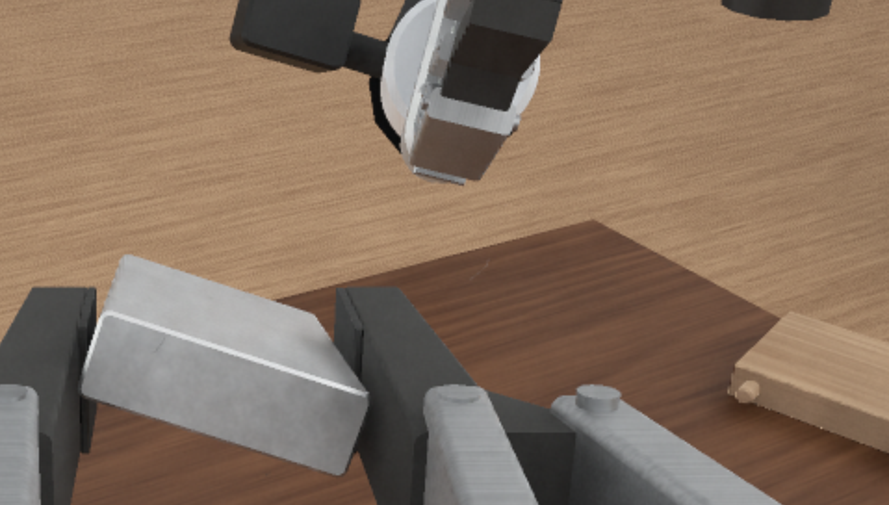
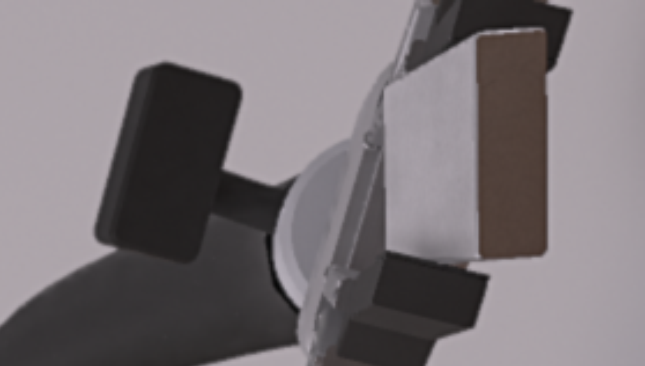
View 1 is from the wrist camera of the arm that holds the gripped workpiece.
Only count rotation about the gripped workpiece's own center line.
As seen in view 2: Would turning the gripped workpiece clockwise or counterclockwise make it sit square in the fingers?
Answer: clockwise
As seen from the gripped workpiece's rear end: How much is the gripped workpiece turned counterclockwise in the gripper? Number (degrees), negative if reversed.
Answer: -18.0
